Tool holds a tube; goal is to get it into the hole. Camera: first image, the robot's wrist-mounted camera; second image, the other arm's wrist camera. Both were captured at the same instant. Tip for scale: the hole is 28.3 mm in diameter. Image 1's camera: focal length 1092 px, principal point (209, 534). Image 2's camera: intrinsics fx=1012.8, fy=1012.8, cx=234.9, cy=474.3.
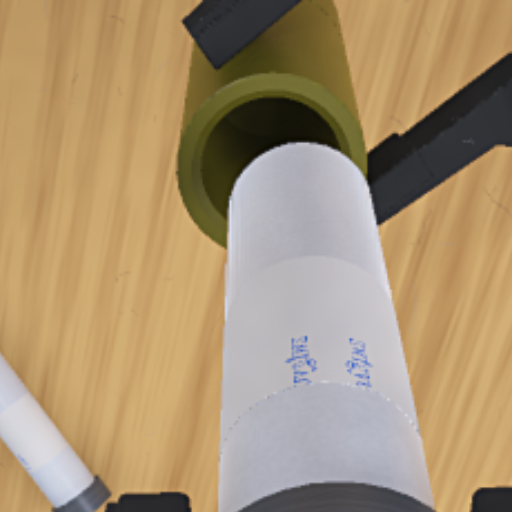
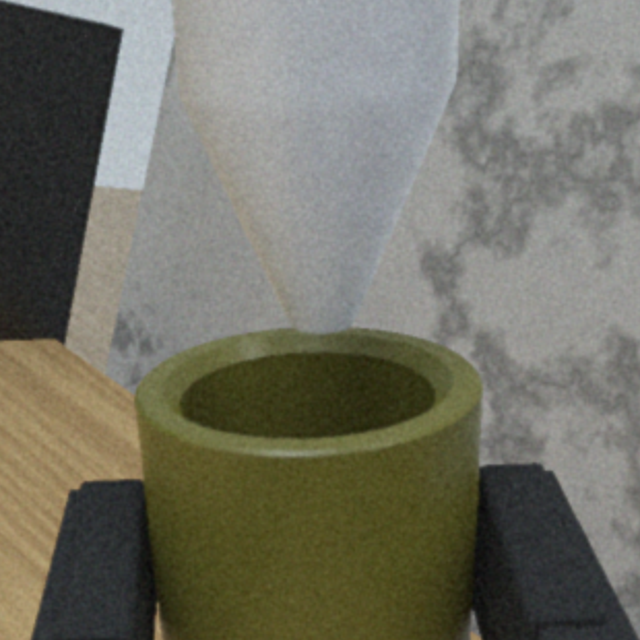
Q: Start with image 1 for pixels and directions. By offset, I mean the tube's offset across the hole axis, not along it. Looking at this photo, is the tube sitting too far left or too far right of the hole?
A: It's sitting too far right.

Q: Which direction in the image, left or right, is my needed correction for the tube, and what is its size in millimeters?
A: Left, 4.8 mm

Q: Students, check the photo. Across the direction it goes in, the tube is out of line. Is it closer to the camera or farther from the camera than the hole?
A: Closer

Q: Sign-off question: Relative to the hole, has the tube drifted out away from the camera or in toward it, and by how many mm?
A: In toward the camera, 4.6 mm
